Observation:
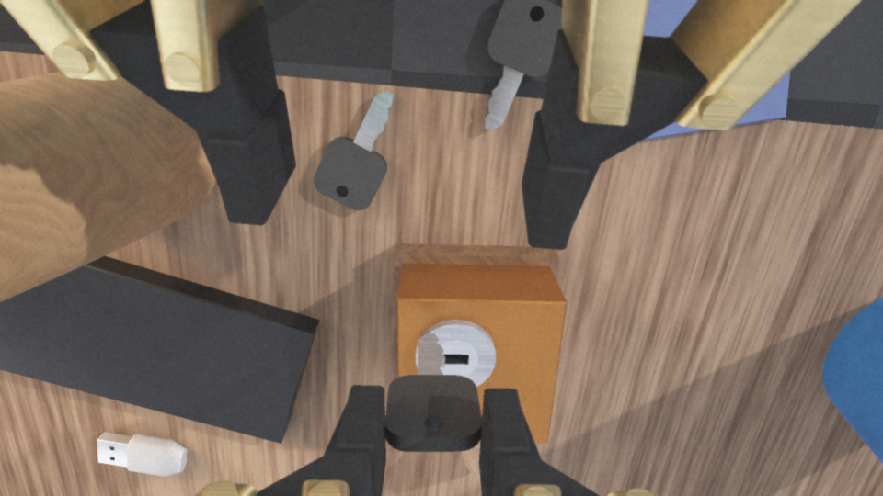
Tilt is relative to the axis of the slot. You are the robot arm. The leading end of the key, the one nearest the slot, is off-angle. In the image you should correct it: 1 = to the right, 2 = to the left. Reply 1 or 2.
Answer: 1

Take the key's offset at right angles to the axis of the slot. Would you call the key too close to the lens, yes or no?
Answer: Yes

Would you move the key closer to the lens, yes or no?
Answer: No

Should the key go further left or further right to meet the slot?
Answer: right
